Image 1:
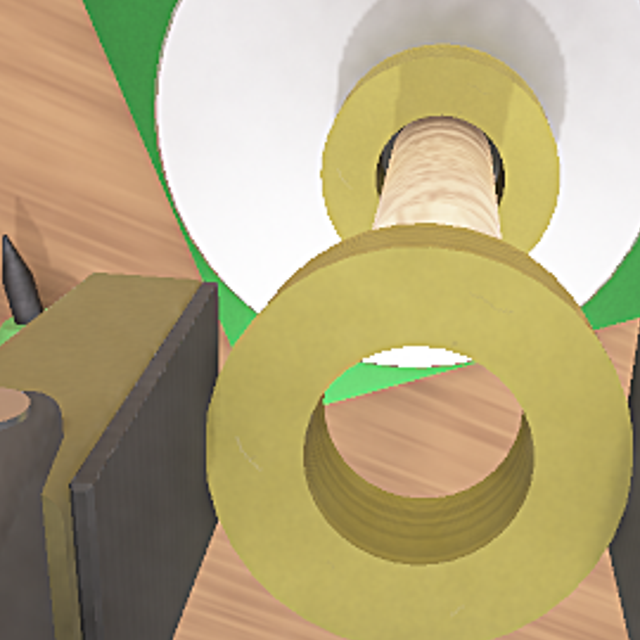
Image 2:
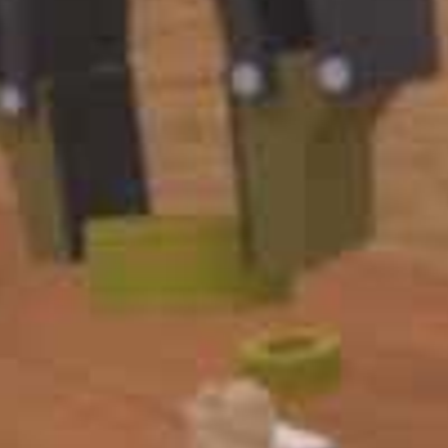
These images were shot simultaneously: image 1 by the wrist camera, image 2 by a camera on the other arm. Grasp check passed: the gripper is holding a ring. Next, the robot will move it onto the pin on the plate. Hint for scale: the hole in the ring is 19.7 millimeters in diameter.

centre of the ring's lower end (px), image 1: (423, 405)
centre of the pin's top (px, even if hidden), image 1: (433, 276)
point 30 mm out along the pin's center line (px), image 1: (425, 396)
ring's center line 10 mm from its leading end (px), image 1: (420, 440)
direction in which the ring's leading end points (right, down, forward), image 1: [0.01, -0.23, 0.97]
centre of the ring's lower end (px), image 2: (191, 300)
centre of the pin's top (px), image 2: (226, 391)
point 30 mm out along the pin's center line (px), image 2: (206, 233)
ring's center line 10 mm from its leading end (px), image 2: (189, 244)
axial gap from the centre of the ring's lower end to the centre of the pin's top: 19.3 mm
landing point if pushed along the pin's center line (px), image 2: (205, 403)
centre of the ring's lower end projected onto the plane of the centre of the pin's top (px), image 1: (428, 328)
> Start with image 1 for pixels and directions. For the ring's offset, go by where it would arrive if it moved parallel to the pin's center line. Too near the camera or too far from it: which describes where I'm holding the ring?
Too far from it.
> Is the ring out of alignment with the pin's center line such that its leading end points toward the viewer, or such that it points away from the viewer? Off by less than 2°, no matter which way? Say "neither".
away
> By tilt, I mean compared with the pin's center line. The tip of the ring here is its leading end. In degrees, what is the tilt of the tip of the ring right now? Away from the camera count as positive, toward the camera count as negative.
+10°
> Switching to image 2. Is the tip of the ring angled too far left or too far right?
Too far left
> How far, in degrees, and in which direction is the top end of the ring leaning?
6° to the right
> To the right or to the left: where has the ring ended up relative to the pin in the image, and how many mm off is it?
To the left, 4.1 mm
